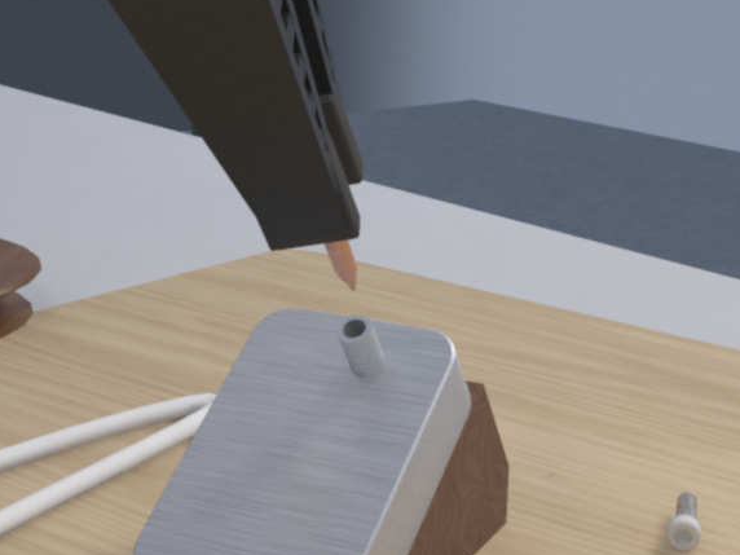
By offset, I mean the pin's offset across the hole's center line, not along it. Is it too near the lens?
Yes
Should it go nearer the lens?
No
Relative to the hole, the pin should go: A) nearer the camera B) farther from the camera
B
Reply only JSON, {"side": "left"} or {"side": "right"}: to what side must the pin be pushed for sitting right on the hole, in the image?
{"side": "left"}
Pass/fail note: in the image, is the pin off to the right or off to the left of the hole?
Off to the right
